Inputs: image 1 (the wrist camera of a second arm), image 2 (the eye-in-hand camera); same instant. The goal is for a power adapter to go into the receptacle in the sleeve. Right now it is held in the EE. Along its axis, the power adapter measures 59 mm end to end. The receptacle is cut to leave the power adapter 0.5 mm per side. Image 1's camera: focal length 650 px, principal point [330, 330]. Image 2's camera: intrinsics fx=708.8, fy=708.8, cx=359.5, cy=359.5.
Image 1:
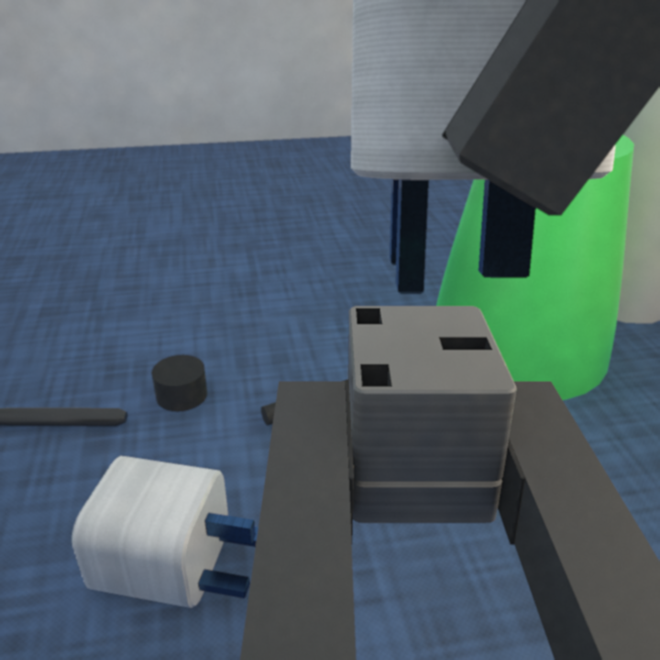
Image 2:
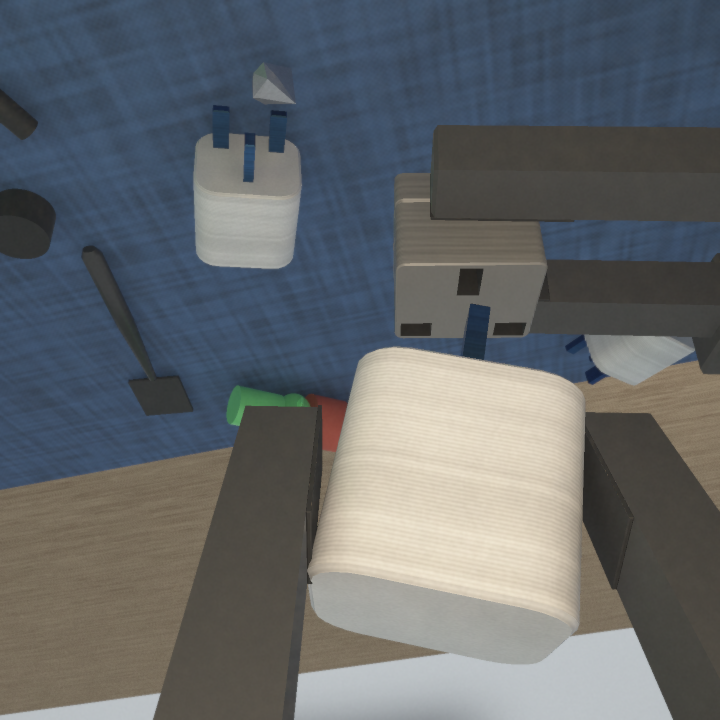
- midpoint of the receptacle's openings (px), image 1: [424, 343]
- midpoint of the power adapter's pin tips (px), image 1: [459, 275]
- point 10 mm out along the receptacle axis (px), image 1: [427, 293]
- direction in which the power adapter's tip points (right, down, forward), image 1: [0.00, 0.96, 0.30]
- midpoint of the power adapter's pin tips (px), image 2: [472, 337]
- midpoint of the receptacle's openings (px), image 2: [466, 304]
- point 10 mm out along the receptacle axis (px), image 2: [469, 340]
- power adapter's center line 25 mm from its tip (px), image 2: [457, 442]
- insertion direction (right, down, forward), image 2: [0.01, -0.83, 0.56]
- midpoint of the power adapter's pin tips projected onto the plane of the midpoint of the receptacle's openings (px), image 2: [467, 288]
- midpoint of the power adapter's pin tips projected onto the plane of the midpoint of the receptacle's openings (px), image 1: [452, 342]
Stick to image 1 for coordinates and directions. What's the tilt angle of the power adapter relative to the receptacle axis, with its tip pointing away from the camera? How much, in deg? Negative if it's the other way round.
-11
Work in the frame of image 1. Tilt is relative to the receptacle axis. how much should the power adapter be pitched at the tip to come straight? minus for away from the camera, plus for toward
-11°
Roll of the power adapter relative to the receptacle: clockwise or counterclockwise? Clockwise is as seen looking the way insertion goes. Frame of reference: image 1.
clockwise
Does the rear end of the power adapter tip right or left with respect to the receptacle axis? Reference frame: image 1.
left
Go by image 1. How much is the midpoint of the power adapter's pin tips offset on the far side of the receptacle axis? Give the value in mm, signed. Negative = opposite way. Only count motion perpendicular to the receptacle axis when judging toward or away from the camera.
+1.3
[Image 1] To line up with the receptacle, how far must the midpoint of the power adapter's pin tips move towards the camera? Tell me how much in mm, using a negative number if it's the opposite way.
+1.3
